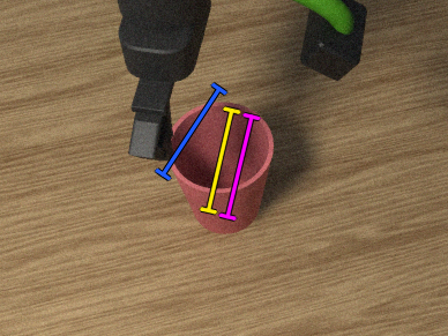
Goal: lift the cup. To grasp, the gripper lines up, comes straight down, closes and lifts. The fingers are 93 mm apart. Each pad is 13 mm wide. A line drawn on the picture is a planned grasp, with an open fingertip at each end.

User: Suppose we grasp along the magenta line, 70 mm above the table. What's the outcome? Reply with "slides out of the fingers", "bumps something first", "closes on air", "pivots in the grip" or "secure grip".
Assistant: secure grip
